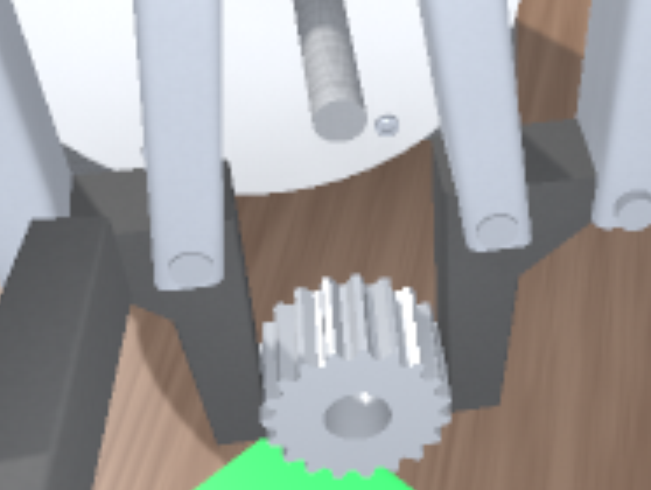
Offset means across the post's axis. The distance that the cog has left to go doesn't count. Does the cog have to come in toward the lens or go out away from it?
in
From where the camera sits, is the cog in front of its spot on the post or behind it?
behind
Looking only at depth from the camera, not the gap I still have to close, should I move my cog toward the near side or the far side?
Toward the near side.
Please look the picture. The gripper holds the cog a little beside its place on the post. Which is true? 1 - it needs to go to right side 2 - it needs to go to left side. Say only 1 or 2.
1
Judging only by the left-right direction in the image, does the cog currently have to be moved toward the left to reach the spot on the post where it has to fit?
No
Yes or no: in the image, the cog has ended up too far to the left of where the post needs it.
Yes
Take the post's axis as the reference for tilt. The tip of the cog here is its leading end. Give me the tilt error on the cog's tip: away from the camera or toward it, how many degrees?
Away from the camera, 3°
